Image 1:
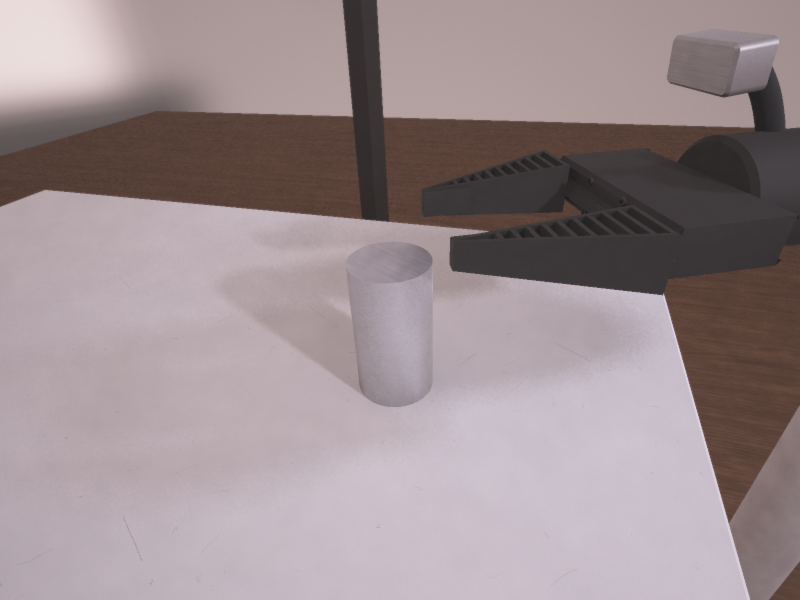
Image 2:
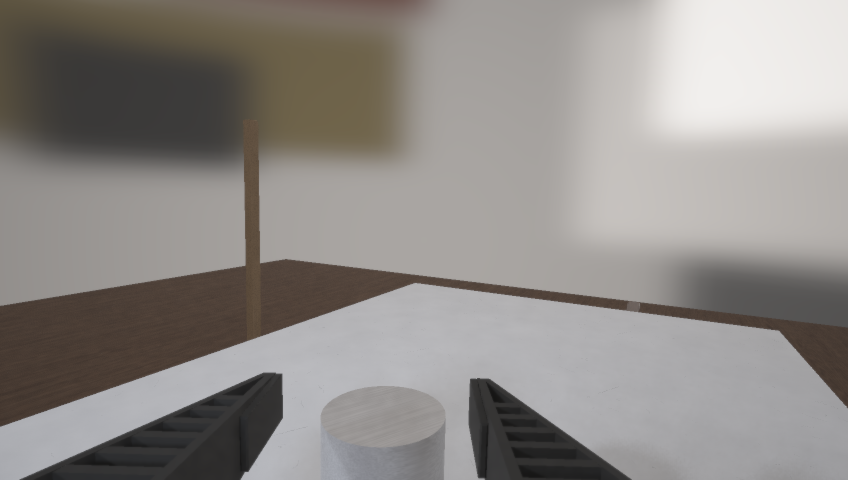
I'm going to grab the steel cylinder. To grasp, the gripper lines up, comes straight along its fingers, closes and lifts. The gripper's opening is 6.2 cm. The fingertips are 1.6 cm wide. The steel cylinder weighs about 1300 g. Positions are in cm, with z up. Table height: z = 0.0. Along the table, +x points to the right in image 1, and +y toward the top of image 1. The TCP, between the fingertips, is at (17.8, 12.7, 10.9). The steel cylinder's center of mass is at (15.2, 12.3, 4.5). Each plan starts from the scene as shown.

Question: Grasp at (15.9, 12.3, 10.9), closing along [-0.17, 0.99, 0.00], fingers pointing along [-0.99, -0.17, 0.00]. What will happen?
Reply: The fingers miss it, and close on air.

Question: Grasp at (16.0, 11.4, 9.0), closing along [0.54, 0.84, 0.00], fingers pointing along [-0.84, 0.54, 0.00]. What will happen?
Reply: It slips out of the fingers as they lift.

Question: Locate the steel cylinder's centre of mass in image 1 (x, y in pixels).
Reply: (392, 325)

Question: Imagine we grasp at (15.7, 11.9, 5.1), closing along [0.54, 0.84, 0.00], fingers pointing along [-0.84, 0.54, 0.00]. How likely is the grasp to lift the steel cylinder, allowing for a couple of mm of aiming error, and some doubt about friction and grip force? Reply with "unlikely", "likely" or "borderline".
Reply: borderline

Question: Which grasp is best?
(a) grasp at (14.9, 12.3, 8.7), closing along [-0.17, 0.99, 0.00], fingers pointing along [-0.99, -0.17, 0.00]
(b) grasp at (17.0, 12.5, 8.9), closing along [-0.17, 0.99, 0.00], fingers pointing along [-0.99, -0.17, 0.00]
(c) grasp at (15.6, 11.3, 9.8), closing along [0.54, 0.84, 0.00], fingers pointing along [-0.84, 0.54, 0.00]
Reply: (a)
